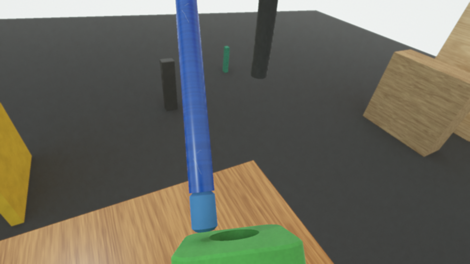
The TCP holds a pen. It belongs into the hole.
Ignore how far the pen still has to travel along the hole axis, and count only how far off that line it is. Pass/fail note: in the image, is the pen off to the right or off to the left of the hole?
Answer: Off to the left
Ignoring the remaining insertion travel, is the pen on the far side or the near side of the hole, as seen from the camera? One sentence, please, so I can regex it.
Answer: It is on the near side.
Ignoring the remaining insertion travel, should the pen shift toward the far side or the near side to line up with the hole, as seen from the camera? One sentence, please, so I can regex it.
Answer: It should shift toward the far side.
